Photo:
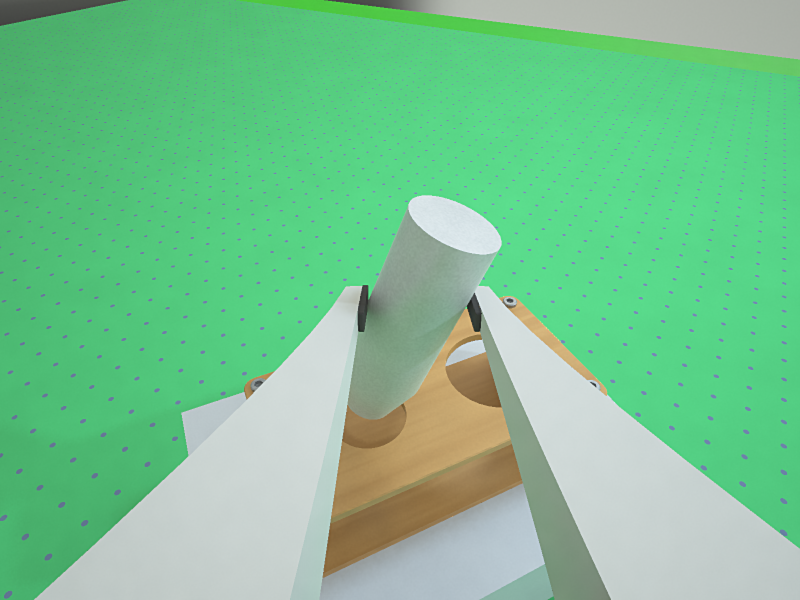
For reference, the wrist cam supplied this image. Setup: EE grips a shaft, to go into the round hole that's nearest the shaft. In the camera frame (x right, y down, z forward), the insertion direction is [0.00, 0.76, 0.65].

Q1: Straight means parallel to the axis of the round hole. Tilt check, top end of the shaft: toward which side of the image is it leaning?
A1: Right
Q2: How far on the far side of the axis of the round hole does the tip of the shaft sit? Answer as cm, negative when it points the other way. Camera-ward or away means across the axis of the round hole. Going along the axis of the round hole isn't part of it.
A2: 0.17
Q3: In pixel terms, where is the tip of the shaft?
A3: (368, 399)
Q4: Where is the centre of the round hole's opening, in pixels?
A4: (368, 415)
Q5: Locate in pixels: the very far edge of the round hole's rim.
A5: (366, 385)
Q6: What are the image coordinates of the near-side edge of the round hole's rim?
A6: (370, 448)
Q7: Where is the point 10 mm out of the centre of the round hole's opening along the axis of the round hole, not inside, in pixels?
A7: (367, 396)
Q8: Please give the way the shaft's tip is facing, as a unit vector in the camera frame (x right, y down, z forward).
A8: [-0.35, 0.74, 0.57]
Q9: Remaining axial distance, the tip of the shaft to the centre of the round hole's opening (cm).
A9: 0.63 cm
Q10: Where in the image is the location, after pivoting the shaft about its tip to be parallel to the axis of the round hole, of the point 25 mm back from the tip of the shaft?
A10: (364, 348)
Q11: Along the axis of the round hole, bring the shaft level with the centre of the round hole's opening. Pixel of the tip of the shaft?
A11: (368, 411)
